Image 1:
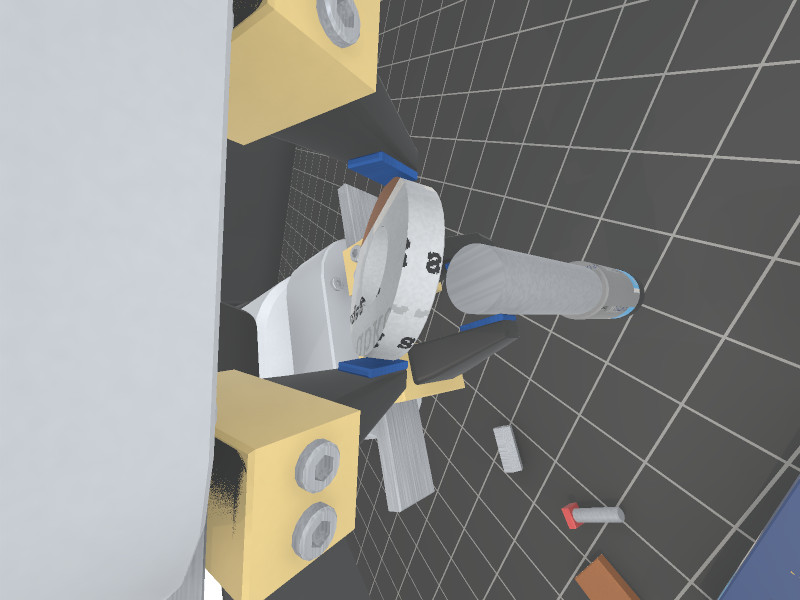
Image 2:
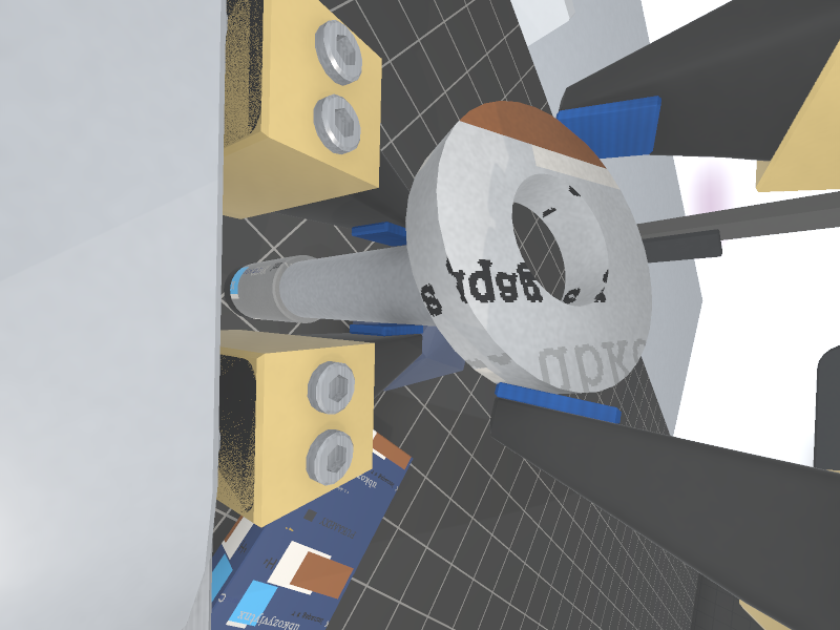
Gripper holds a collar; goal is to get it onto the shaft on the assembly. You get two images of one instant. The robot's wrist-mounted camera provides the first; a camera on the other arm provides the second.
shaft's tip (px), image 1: [472, 278]
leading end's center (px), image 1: [403, 273]
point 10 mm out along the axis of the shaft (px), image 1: [446, 275]
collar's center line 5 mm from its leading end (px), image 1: [384, 269]
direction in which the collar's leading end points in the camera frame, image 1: [0.93, 0.17, 0.33]
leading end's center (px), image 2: [523, 258]
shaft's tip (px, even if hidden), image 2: [461, 283]
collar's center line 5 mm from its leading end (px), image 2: [548, 246]
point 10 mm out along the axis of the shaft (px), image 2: [504, 281]
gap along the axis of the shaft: 17.3 mm
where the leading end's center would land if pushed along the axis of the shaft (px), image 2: [439, 265]
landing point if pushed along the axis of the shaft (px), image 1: [450, 278]
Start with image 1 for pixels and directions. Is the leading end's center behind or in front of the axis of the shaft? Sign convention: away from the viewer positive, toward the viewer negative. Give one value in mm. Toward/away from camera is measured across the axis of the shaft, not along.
7.6
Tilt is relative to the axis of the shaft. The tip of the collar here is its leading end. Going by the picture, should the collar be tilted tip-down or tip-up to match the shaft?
tip-up
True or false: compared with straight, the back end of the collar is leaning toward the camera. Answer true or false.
false
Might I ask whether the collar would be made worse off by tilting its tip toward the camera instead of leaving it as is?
Yes
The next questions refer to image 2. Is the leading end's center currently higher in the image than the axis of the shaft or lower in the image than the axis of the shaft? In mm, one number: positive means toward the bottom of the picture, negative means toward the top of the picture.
-3.7
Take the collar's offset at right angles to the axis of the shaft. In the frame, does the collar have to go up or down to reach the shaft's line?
It has to go down in the frame.
